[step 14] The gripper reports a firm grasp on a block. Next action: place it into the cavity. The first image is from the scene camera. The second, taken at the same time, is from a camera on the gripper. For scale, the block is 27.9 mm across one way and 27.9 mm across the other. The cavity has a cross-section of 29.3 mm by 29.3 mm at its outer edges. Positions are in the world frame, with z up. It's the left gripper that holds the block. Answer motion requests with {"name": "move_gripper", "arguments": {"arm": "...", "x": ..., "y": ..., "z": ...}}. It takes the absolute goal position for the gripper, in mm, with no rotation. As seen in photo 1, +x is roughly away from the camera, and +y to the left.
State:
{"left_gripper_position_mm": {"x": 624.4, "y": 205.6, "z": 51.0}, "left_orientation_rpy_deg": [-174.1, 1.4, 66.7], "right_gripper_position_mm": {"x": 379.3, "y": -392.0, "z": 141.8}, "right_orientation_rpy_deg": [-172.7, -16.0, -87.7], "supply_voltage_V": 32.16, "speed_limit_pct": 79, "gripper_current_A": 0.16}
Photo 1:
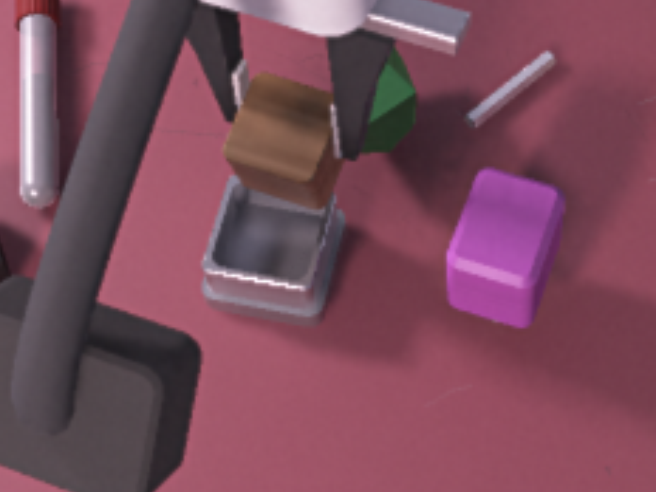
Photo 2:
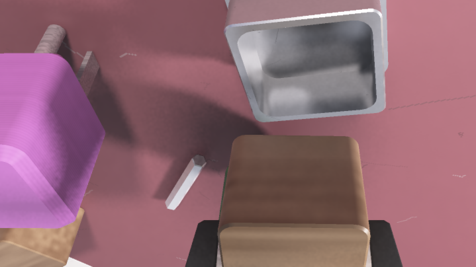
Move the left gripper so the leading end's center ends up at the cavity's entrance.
{"name": "move_gripper", "arguments": {"arm": "left", "x": 609.5, "y": 215.5, "z": 33.8}}

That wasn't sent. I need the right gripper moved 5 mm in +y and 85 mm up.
{"name": "move_gripper", "arguments": {"arm": "right", "x": 379.3, "y": -387.0, "z": 226.8}}
